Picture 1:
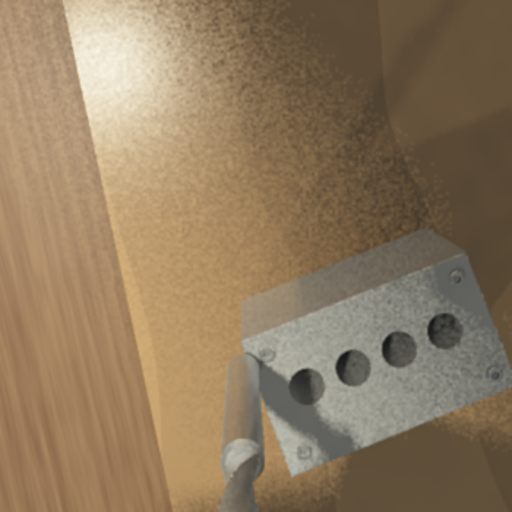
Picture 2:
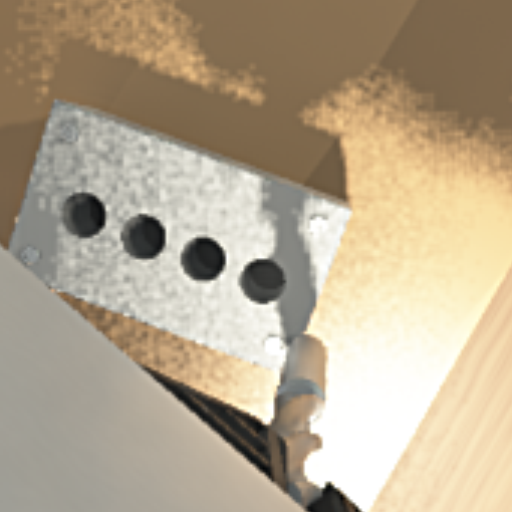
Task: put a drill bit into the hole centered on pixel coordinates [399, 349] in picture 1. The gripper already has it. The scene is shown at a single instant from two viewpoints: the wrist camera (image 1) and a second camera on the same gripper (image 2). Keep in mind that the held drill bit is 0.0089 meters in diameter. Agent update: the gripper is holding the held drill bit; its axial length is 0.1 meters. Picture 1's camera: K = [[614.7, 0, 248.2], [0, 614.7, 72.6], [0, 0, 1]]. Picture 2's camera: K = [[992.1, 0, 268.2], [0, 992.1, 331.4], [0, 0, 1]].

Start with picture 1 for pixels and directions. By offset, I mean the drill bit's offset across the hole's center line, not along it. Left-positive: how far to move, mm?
-42.2 mm
